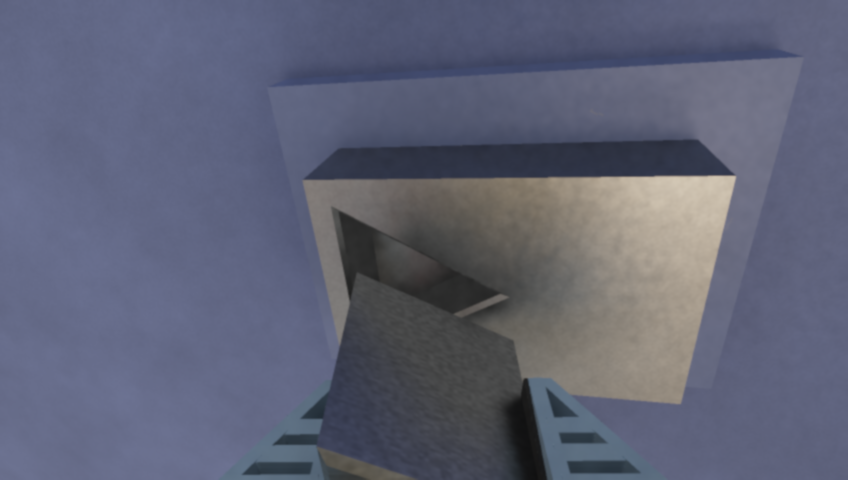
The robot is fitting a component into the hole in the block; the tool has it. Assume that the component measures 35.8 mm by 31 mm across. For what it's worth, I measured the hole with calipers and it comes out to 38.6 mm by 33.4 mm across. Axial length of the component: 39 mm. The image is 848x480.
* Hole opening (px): (398, 292)
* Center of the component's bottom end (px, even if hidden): (414, 337)
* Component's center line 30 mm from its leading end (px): (409, 470)
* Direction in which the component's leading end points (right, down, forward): [0.01, -0.52, 0.85]
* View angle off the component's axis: 43°
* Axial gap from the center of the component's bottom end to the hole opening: 8 mm
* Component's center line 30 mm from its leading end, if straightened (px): (373, 463)
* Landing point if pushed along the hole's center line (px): (422, 315)

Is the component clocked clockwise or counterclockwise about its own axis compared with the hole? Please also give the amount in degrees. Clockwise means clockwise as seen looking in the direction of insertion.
Clockwise, 4°

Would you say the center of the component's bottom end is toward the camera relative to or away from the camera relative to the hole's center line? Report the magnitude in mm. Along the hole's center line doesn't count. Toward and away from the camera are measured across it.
Away, 4 mm

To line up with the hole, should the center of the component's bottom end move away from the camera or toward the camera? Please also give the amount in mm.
Toward, 4 mm

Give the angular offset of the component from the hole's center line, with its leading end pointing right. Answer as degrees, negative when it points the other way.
-11
